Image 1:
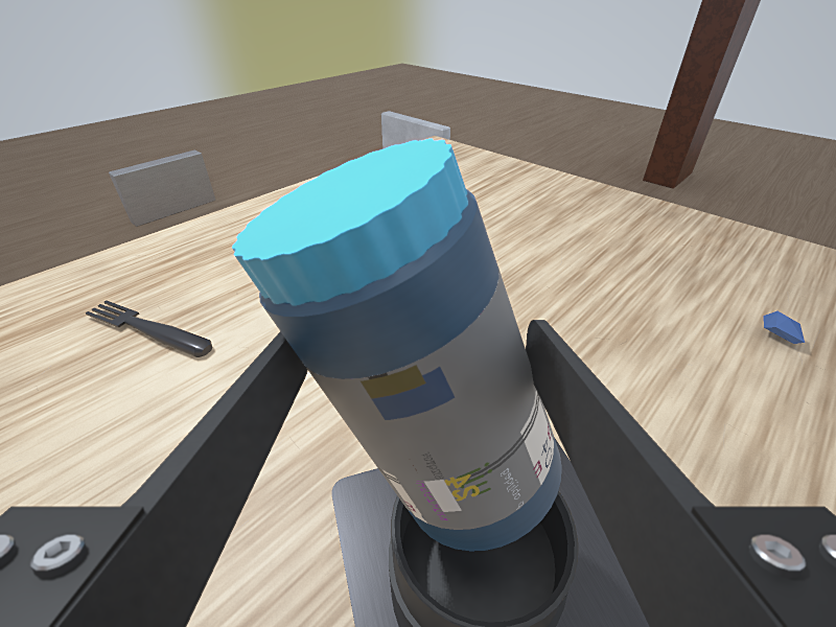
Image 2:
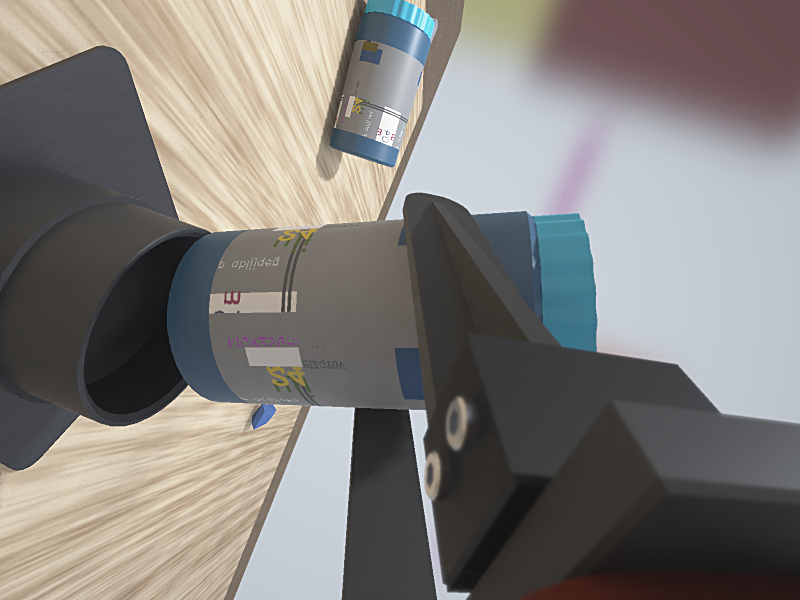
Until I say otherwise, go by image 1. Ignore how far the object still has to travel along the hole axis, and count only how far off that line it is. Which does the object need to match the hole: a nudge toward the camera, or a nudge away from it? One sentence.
It needs a nudge toward the camera.
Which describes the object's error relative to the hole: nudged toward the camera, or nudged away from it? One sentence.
It's nudged away from the camera.
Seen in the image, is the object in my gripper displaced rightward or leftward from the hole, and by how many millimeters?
Leftward, 4 mm
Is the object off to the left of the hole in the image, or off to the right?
It's off to the left.
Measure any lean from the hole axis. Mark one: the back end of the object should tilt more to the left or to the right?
right
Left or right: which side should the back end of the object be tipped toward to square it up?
Right
